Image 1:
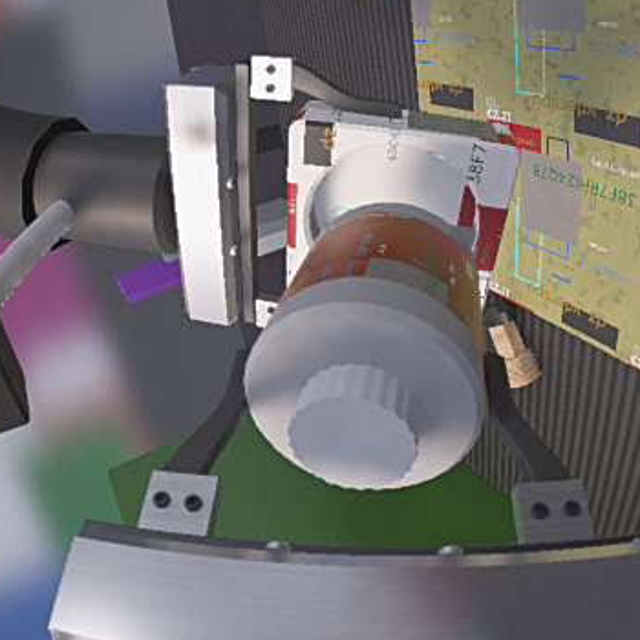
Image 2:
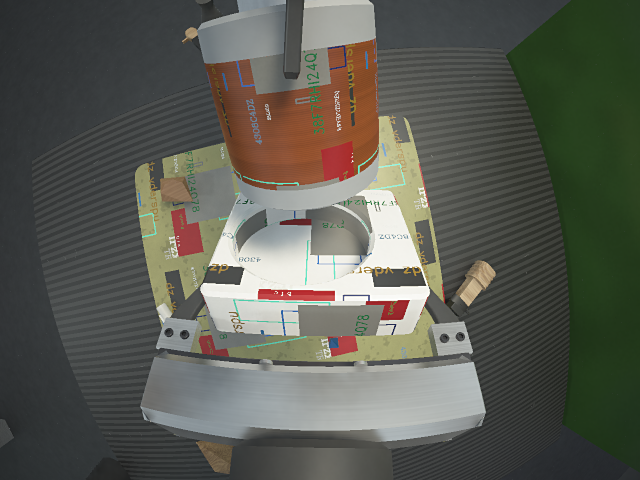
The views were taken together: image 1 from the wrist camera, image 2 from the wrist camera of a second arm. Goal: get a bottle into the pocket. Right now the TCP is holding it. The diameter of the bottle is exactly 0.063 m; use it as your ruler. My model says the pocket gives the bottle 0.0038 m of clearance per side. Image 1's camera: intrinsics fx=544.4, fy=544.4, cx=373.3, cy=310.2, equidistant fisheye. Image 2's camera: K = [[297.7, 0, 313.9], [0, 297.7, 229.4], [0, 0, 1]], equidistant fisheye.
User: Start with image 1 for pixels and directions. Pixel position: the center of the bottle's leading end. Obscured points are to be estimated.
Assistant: [391, 282]
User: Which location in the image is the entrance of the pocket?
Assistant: [393, 228]
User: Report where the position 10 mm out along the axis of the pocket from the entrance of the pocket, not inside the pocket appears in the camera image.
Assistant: [392, 240]
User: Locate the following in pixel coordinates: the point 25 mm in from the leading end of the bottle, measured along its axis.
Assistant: [383, 319]
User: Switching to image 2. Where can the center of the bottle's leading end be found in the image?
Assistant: [307, 169]
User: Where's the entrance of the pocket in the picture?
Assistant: [301, 230]
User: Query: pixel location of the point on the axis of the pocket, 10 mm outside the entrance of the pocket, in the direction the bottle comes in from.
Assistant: [300, 214]
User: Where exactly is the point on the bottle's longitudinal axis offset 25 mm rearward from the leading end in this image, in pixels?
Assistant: [300, 117]
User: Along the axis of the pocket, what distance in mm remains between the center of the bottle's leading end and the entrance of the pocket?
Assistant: 33.3 mm
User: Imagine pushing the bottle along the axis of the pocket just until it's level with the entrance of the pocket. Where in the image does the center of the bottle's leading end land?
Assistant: [308, 229]
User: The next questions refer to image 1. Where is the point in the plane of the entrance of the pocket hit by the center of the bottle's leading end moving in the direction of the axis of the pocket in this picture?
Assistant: [395, 235]
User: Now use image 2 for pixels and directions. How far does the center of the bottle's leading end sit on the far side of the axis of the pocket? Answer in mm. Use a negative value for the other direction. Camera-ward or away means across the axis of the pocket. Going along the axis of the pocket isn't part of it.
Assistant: 1.0
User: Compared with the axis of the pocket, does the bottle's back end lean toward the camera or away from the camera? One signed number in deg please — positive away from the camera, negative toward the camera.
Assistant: -5
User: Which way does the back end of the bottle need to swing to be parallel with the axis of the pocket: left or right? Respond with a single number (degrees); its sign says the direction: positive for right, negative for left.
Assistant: 7
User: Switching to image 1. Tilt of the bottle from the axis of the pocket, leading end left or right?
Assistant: Right
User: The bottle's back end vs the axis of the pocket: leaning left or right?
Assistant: Left
